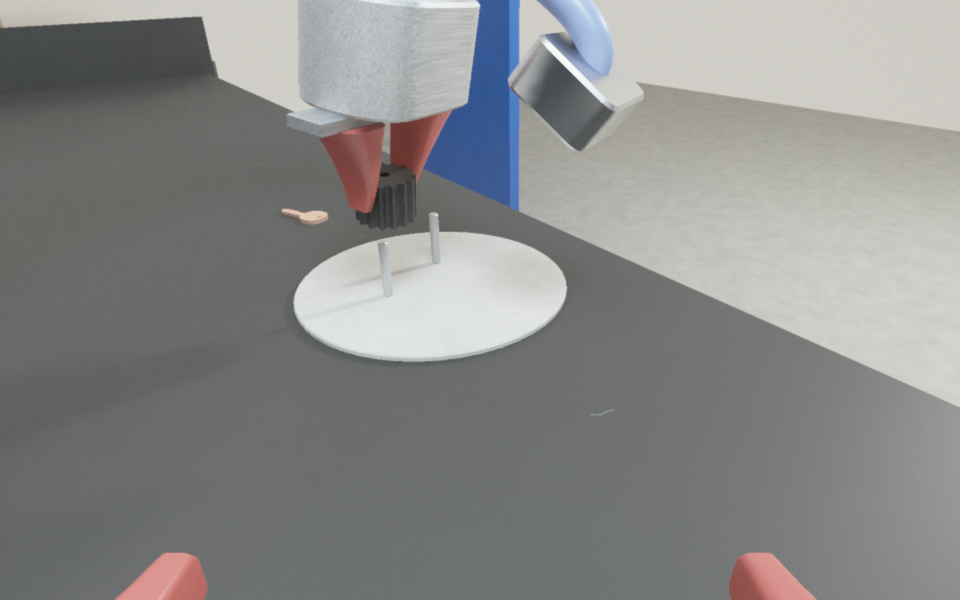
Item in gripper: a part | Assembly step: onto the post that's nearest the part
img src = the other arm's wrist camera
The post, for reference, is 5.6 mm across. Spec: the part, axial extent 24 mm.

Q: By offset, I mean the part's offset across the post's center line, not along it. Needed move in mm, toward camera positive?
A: -4 mm
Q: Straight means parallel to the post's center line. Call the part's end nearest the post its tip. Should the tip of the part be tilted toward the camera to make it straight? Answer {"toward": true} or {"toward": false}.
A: {"toward": true}
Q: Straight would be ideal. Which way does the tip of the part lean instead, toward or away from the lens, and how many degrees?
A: Away from the lens, 7°
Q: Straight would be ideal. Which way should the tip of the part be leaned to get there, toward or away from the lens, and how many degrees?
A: Toward the lens, 7°
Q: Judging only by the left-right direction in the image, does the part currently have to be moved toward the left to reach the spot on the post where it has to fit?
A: Yes
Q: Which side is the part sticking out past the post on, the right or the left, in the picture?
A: right
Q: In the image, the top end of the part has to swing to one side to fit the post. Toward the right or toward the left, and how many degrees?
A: Toward the left, 3°
